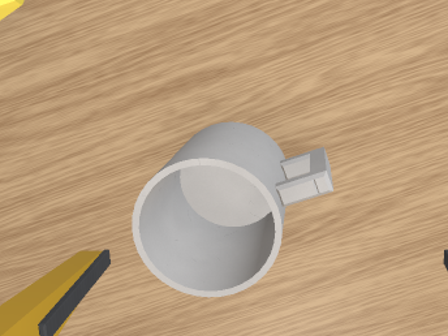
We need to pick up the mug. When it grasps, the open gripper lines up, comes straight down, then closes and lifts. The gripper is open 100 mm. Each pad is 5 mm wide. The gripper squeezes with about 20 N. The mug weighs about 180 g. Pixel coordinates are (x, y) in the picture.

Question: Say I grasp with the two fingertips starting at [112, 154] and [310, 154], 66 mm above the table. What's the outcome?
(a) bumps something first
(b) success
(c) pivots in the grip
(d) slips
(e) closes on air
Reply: d
